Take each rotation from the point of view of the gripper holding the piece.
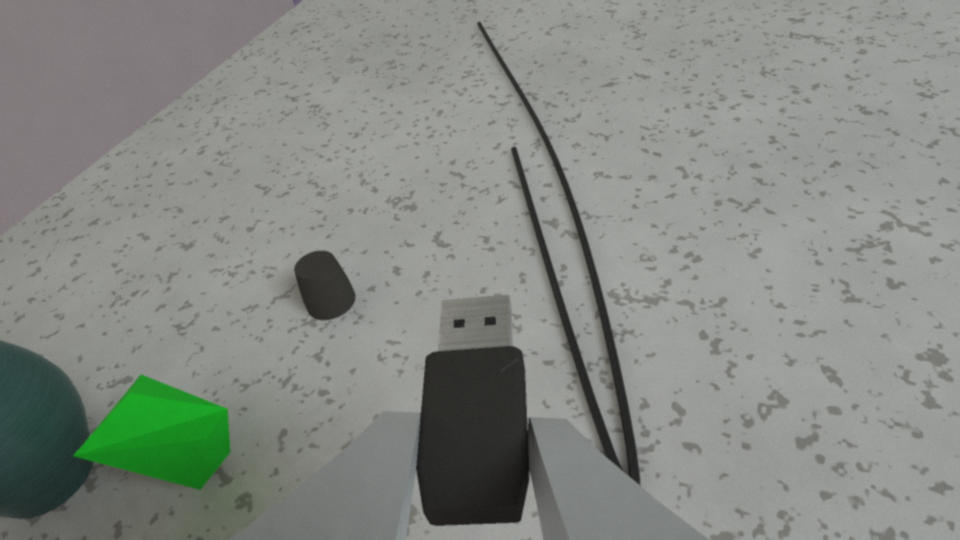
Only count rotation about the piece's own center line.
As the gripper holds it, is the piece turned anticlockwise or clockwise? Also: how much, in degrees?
anticlockwise, 12 deg

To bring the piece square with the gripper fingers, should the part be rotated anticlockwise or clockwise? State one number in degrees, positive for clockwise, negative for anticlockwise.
+12
